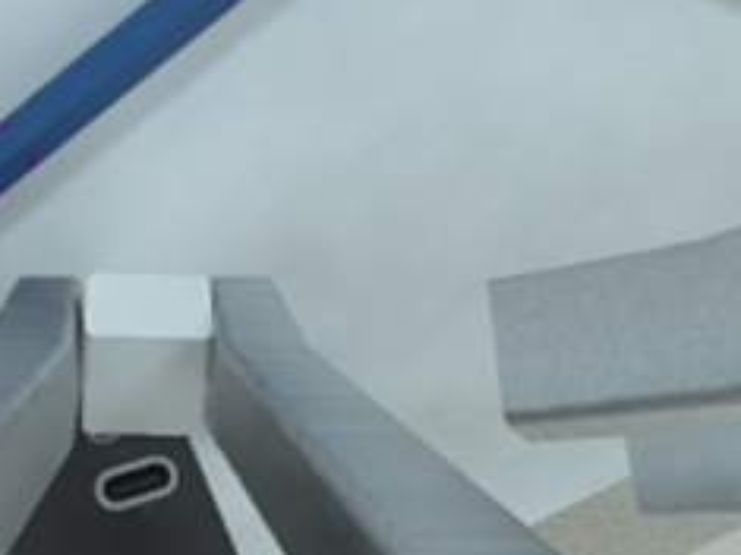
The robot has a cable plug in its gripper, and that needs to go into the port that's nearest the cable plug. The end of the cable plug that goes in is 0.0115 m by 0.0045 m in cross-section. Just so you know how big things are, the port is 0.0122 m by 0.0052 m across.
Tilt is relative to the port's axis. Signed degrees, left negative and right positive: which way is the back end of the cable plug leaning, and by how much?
+2°

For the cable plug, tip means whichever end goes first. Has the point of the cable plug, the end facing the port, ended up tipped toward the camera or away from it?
Away from it

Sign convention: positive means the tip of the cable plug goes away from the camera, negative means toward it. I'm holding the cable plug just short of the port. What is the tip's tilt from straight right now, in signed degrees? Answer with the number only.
4

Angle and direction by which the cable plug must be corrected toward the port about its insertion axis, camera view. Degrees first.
19° counterclockwise

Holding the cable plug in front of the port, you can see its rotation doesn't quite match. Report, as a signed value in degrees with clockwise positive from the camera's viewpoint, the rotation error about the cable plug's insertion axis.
+19 degrees
